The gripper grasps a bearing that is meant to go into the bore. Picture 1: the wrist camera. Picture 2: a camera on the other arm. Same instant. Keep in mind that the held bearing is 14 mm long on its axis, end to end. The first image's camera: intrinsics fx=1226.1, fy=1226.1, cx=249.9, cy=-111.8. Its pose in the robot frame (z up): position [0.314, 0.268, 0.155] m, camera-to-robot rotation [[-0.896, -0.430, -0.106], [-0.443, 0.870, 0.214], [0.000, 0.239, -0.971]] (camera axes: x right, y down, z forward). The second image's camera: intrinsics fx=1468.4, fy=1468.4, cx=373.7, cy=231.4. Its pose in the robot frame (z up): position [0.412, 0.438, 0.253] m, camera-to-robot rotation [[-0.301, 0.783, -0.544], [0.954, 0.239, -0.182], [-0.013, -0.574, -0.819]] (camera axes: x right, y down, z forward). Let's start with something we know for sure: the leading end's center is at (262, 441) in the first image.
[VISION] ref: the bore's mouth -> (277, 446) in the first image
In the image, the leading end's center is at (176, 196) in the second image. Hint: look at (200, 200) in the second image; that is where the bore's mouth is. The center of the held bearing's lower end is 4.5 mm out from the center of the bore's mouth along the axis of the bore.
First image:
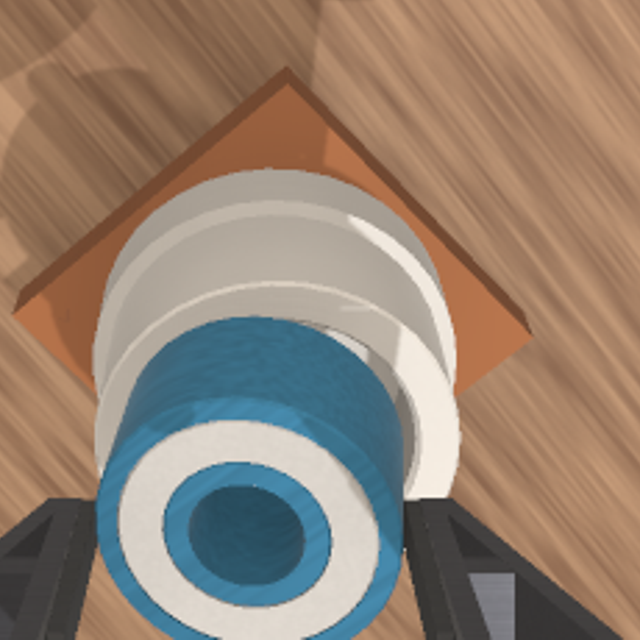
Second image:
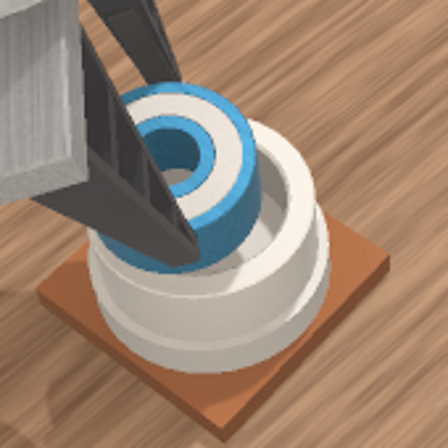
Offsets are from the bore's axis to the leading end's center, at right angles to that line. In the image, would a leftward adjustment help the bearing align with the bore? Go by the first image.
No

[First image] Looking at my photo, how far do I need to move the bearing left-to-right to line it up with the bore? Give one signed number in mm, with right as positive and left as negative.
+1.7 mm

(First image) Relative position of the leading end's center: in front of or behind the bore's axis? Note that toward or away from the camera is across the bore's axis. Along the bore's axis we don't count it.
in front

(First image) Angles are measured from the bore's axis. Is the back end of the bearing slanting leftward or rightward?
It slants leftward.

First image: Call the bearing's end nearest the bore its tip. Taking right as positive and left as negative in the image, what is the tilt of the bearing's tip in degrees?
7°
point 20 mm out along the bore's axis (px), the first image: (281, 579)
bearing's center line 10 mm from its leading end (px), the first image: (251, 504)
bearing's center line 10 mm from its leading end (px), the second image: (169, 169)
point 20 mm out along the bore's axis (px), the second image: (187, 133)
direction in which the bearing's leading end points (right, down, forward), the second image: [0.00, 0.47, 0.88]
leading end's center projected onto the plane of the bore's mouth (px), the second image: (178, 211)
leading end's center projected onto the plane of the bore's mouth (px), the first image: (262, 416)

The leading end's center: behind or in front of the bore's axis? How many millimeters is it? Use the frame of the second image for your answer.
1.5 mm in front
